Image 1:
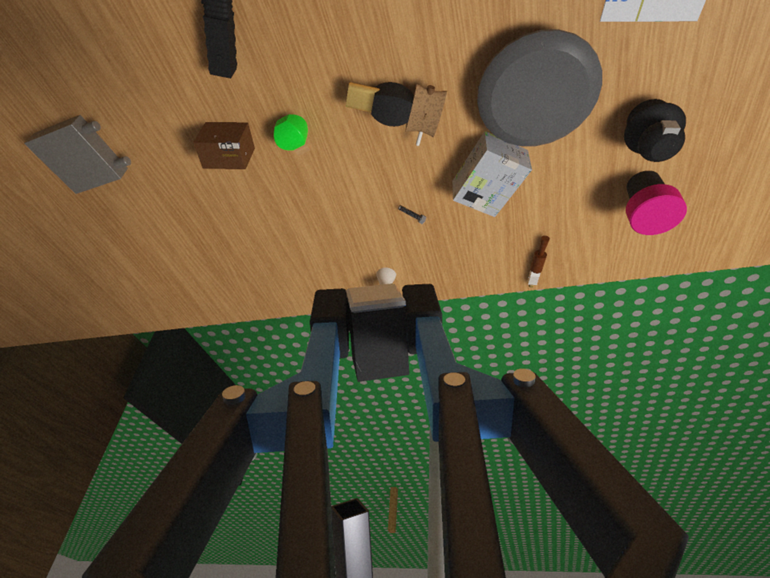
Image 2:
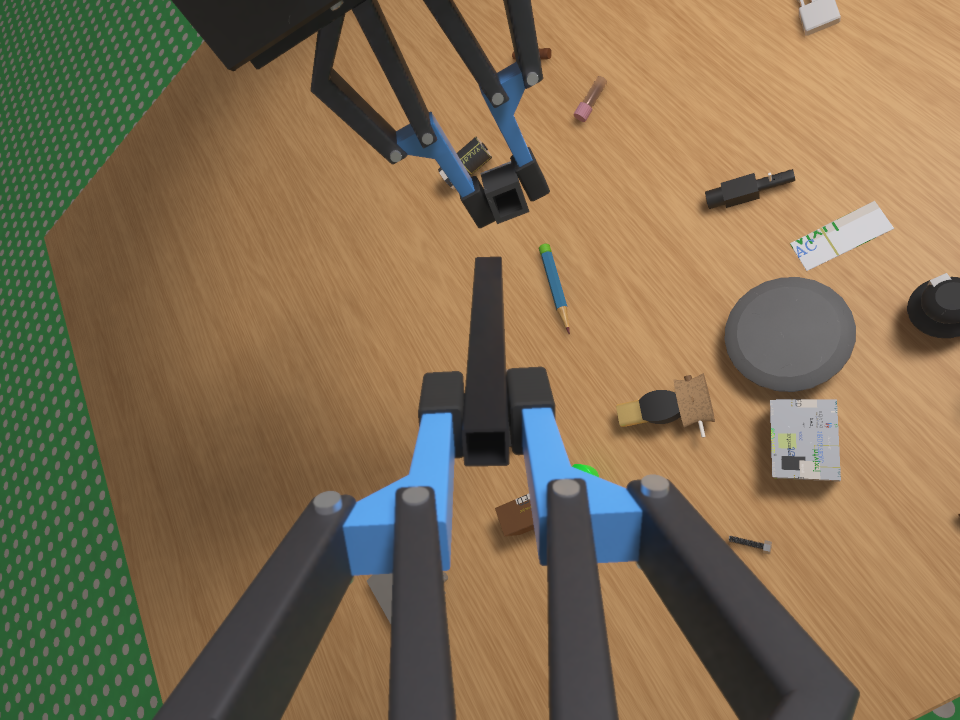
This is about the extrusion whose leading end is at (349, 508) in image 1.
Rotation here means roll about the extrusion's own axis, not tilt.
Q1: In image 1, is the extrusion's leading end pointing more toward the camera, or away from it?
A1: Toward
